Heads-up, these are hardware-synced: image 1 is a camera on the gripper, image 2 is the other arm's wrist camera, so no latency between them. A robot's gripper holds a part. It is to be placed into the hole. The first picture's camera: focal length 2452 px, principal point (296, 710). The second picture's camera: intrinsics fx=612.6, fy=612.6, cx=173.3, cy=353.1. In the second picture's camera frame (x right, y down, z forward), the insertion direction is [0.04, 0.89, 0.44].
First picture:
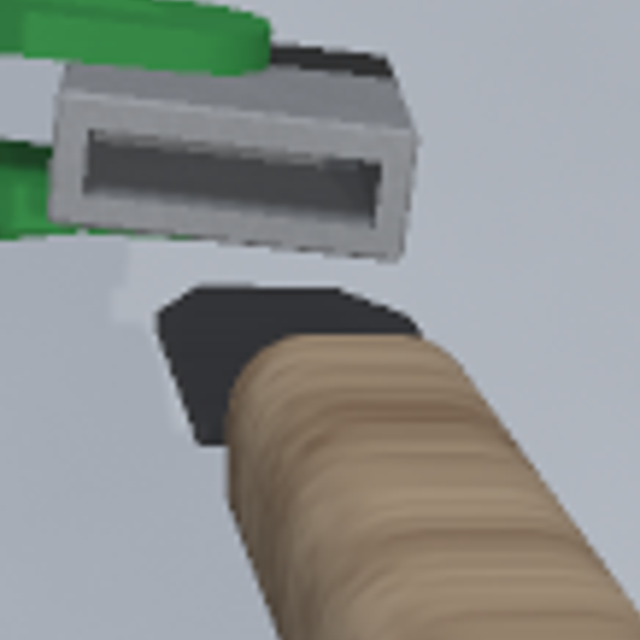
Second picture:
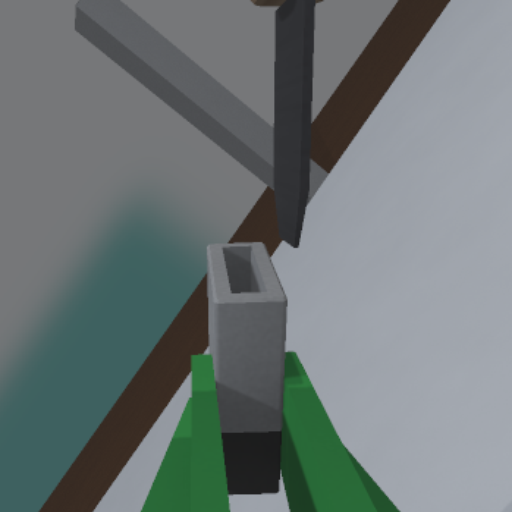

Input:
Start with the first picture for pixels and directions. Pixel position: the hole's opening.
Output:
(232, 178)
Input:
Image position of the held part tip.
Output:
(266, 290)
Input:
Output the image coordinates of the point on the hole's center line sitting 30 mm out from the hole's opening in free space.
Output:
(237, 289)
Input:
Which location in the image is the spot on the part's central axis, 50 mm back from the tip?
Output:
(405, 551)
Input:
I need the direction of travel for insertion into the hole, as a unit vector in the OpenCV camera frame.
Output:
[-0.03, -0.41, 0.91]
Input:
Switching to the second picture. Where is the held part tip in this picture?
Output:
(288, 242)
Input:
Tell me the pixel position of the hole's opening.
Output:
(242, 267)
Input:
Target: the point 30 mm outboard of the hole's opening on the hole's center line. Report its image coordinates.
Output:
(243, 31)
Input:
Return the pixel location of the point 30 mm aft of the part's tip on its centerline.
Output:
(293, 10)
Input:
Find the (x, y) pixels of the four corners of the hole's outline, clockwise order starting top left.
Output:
(222, 247), (251, 246), (267, 292), (231, 293)
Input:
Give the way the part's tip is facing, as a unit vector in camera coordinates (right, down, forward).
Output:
[0.04, 0.94, 0.33]
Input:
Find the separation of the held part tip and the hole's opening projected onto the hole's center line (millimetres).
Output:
2.5 mm
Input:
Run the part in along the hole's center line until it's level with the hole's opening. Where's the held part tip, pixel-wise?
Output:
(287, 258)
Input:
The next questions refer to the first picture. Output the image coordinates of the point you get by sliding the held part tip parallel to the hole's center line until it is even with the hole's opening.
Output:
(265, 281)
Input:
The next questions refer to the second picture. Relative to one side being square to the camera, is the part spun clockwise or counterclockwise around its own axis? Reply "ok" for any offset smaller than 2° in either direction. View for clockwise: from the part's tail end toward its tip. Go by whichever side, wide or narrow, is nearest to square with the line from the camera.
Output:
Counterclockwise
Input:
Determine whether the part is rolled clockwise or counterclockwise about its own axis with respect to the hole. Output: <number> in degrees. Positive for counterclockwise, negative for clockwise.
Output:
+4
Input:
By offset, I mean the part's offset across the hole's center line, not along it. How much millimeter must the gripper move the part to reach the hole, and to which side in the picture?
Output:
6.5 mm to the left
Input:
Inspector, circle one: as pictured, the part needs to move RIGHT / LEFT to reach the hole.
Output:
Left
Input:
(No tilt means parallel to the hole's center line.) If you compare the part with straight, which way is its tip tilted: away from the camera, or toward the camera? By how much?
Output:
Toward the camera, 7 degrees
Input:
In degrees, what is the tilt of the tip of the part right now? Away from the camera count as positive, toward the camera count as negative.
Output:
-7°
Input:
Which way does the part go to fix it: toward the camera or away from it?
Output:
Toward the camera, 4.0 mm.
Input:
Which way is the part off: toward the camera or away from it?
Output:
Away from the camera, 4.0 mm.
